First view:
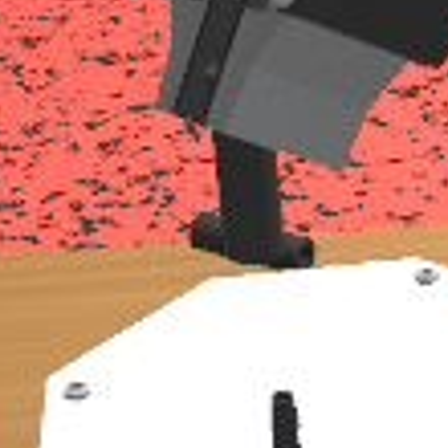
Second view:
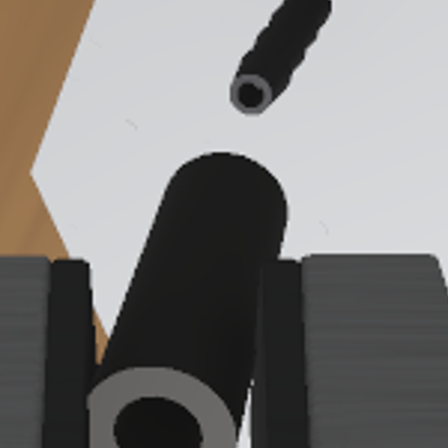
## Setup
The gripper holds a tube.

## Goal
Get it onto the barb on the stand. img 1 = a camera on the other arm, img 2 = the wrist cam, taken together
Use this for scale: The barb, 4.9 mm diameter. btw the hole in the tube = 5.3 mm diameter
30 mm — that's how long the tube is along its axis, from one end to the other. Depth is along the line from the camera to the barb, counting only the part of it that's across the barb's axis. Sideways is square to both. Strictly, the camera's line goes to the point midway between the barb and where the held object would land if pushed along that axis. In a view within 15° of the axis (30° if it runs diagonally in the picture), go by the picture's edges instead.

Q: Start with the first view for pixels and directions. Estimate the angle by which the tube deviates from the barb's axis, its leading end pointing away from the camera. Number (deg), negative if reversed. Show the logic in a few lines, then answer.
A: If it were straight, the tube would be seen about 61° from end-on
It's seen about 67° from end-on
Its back end leans 67 - 61 = 6° away from the camera, so its leading end points towards the camera
Answer: -6

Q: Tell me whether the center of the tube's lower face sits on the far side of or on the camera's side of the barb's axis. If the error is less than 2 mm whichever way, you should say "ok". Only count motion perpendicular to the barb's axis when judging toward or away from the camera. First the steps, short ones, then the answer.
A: The first view: leading end at (255,253), barb at (282,396)
The second view: leading end at (225,208), barb at (250,94)
Let g be the gap along the axis, d the offset away from the first view's camera, and s the offset to the right in the first view
s ≈ -1.8 mm
In the first view it looks 22.6 mm out along the axis: 0.83 g + 0.56 d = 22.6
In the second view it looks 3.0 mm across the axis (right is positive): 0.99 d + 0.15 s = 3.0
Solving: g = 25.0 mm, d = 3.3 mm
Answer: Far side

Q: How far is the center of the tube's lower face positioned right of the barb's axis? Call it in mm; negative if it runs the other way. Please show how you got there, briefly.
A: Leading end at (255,253), barb at (282,396)
Gap along the axis ≈ 25.1 mm
Pushed straight on, it lands at (269,386)
Its miss has a component of 11.4 px left
Scale that way ≈ 6.28 px/mm
Offset = 11.4 / 6.28 = 1.8 mm
Answer: -1.8
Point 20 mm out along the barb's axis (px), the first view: (271,290)
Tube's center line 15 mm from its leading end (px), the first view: (246,163)
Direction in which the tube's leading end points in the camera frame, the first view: [0.03, 0.92, 0.38]
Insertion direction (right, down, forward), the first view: [0.00, 0.88, 0.47]
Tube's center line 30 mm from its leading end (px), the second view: (158,433)
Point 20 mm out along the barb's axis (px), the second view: (193,183)
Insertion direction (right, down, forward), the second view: [0.25, -0.43, 0.87]
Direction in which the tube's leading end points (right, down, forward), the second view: [0.16, -0.47, 0.87]
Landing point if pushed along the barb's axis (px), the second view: (292,92)

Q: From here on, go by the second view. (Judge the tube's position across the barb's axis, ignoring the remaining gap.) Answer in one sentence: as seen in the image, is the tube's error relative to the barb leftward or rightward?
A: Its error is rightward.

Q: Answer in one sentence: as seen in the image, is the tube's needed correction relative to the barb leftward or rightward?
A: Its needed correction is leftward.
